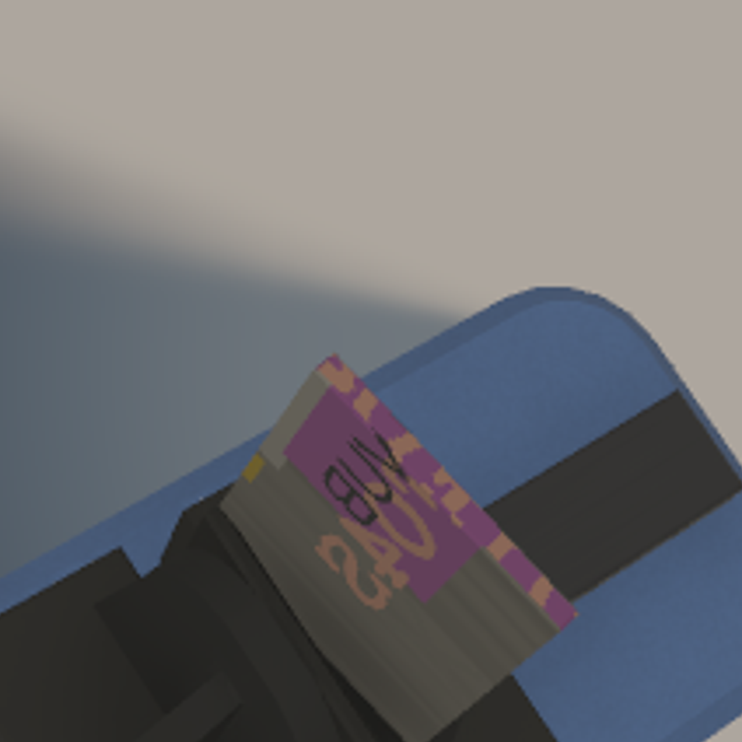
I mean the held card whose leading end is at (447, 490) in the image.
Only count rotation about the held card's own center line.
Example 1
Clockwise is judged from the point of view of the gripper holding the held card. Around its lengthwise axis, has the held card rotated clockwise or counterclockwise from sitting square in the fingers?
Clockwise

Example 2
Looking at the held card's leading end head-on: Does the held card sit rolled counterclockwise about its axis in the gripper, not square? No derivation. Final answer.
Yes
